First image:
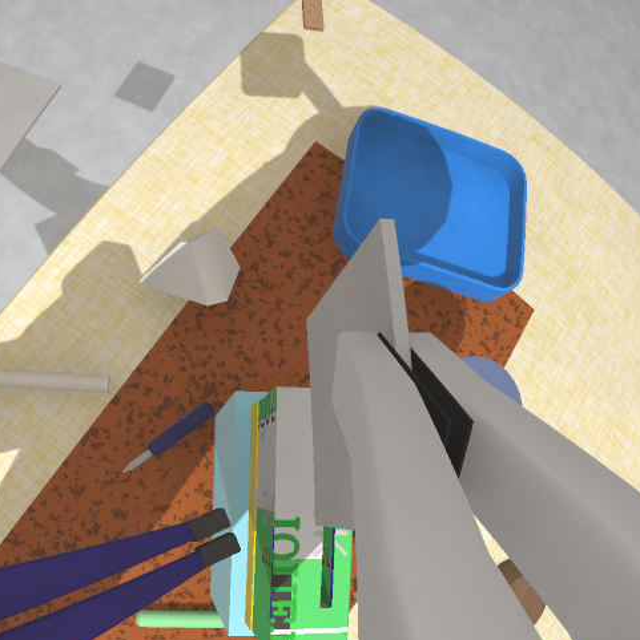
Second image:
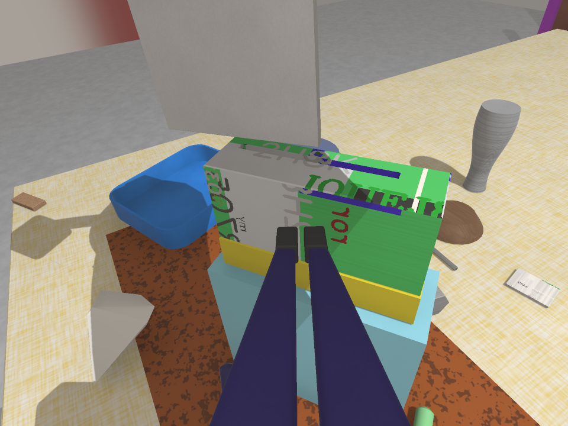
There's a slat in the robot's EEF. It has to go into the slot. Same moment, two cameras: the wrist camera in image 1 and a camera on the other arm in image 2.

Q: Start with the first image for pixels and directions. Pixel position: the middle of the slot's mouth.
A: [329, 508]
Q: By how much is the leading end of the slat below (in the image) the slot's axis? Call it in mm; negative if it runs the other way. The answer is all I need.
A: -30.0
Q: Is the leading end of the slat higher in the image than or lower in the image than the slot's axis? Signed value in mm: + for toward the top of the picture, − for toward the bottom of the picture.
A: +30.0
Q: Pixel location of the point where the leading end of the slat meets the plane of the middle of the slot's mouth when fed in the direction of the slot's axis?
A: [310, 423]
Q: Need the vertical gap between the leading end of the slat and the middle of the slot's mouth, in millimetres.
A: 9.8
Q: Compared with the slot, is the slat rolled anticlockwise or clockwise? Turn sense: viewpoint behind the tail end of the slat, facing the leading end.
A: anticlockwise
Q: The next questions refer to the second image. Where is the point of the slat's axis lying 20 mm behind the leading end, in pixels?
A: [230, 88]
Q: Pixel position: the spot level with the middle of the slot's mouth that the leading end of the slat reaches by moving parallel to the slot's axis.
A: [242, 156]
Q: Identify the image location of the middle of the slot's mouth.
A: [313, 159]
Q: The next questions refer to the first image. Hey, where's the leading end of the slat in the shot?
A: [316, 420]
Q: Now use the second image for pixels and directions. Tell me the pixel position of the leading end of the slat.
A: [239, 135]
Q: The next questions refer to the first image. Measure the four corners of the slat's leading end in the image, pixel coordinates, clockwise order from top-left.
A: [306, 319], [315, 319], [325, 524], [315, 525]
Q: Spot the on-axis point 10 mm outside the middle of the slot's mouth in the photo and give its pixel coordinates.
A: [337, 509]
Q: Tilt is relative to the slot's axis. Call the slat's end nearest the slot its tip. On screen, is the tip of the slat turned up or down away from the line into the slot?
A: down
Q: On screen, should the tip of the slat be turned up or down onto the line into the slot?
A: up
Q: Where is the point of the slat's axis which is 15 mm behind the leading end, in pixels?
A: [328, 413]
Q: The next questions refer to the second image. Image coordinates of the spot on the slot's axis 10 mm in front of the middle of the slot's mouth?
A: [313, 137]
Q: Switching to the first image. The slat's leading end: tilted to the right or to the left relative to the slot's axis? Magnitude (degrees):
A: 0.5° right
